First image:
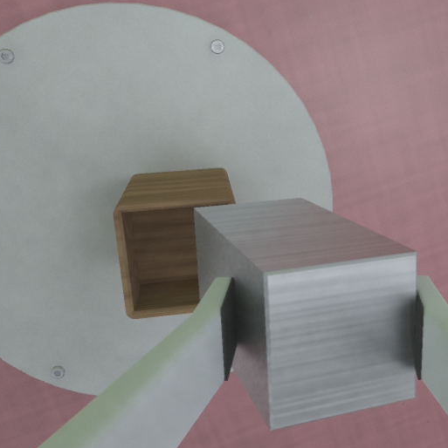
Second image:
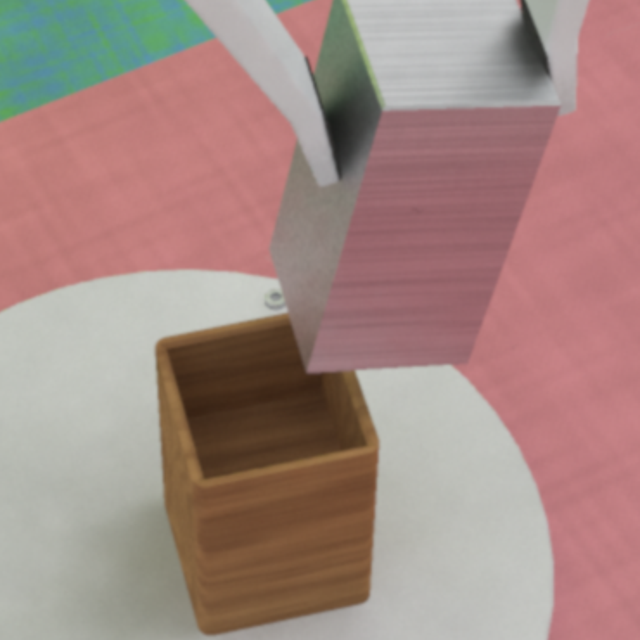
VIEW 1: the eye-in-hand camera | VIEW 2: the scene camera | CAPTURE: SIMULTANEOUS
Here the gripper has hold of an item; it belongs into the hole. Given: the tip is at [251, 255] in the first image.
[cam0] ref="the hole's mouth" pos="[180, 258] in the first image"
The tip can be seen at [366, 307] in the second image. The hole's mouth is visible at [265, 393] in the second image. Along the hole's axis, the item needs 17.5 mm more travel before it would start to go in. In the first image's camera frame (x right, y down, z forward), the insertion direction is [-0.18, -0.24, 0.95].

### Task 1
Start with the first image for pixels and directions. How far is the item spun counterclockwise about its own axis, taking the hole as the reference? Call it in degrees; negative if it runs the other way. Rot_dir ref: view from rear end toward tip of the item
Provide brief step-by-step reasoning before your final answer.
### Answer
Across its tip, its midline runs from [199, 262] to [300, 249]
Matched to the hole, that would run from [199, 263] to [300, 247]
So it's rolled about 2° clockwise
Final answer: -2
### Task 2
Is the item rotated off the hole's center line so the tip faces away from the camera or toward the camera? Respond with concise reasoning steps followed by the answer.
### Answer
Tip at [251, 255]
50 mm back along its center line: [305, 303]
If it were straight, that would be at [268, 315]
The difference has a component of 5.4 px toward the camera
At about 3.72 px/mm, that's 5.4 / 3.72 = 1.5 mm
Its rear end leans asin(1.5 / 50) = 2° that way, so its tip points away from the camera
Final answer: away
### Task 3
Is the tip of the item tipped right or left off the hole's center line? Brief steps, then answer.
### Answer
Tip at [251, 255]
50 mm back along its center line: [305, 303]
If it were straight, that would be at [268, 315]
The difference has a component of 38.0 px right
At about 3.98 px/mm, that's 38.0 / 3.98 = 9.5 mm
Its rear end leans asin(9.5 / 50) = 11° that way, so its tip points left
Final answer: left
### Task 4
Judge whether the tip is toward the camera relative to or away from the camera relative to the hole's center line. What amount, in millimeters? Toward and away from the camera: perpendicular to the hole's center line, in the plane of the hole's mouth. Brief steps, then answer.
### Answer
The first image: tip at [251, 255], hole at [180, 258]
The second image: tip at [366, 307], hole at [265, 393]
Let g be the gap along the axis, d the offset away from the first image's camera, and s the offset to the right in the first image
s ≈ 23.2 mm
In the first image it looks -2.2 mm out along the axis: 0.3 g + 0.94 d - 0.16 s = -2.2
In the second image it looks 18.2 mm out along the axis: 0.59 g - 0.78 d + 0.21 s = 18.2
Solving: g = 17.4 mm, d = -3.9 mm
Final answer: 3.9 mm toward
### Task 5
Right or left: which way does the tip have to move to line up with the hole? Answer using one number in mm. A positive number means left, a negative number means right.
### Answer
+23.2
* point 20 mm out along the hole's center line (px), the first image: [179, 277]
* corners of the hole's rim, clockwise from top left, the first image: [121, 213], [228, 204], [236, 301], [133, 312]
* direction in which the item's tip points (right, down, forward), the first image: [-0.36, -0.19, 0.91]
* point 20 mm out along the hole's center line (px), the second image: [265, 337]
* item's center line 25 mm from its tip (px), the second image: [391, 226]
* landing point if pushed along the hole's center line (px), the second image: [363, 357]
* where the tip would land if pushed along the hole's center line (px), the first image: [246, 240]
